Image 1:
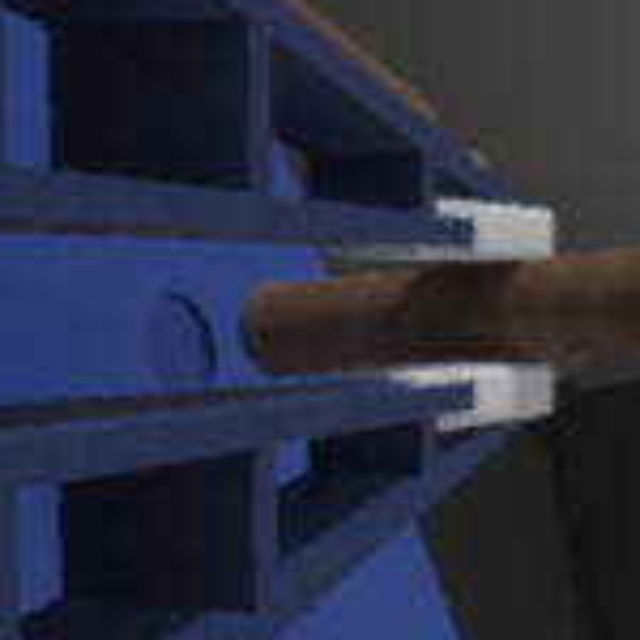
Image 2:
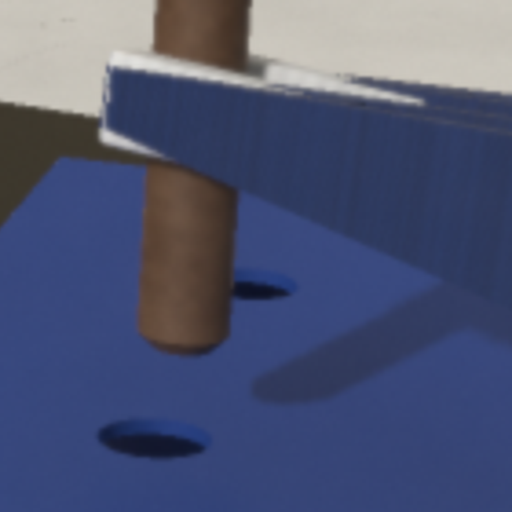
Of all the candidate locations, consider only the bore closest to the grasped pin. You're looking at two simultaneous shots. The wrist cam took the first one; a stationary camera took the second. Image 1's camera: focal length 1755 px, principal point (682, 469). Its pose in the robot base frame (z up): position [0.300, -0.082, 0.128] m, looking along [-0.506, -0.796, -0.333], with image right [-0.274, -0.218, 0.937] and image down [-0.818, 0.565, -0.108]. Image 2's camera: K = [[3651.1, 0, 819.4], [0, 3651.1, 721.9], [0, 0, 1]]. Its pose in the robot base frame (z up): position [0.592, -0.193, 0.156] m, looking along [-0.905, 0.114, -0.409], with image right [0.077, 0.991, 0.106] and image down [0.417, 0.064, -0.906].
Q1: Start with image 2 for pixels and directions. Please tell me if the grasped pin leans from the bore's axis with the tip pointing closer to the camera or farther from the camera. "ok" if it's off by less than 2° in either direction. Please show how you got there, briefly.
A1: Tip at (182, 347)
30 mm back along its center line: (200, 54)
If it were straight, that would be at (193, 57)
The difference has a component of 4.3 px farther from the camera
At about 2.62 px/mm, that's 4.3 / 2.62 = 1.6 mm
Its tail end leans asin(1.6 / 30) = 3° that way, so its tip points closer to the camera
So: closer

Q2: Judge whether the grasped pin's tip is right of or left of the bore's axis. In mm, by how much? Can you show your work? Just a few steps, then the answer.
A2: Tip at (182, 347), bore at (155, 438)
Gap along the axis ≈ 10.7 mm
Pushed straight in, it lands at (178, 446)
Its miss has a component of 24.2 px right
Scale that way ≈ 9.88 px/mm
Offset = 24.2 / 9.88 = 2.4 mm
So: 2.4 mm right

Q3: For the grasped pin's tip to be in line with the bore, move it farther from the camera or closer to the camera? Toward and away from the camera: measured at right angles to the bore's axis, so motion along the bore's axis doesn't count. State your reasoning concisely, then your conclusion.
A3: Image 2: tip at (182, 347), bore at (155, 438)
Image 1: tip at (255, 333), bore at (183, 349)
Let g be the gap along the axis, d the offset away from image 2's camera, and s the offset to the right in image 2
s ≈ 2.4 mm
In image 2 it looks 9.3 mm out along the axis: 0.94 g + 0.35 d = 9.3
In image 1 it looks -0.5 mm across the axis (down is positive): 0.87 d + 0.5 s = -0.5
Solving: g = 10.6 mm, d = -2.0 mm
So: farther
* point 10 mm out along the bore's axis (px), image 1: (267, 336)
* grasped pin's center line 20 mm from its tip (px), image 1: (438, 317)
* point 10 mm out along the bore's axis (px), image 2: (158, 346)
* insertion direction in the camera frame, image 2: [-0.11, 0.91, 0.41]
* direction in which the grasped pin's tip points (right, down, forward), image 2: [-0.12, 0.93, 0.35]
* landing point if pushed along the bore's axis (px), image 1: (164, 347)

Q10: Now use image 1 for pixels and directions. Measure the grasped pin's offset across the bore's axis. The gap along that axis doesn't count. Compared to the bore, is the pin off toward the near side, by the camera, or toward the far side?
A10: Toward the near side, 3.1 mm.
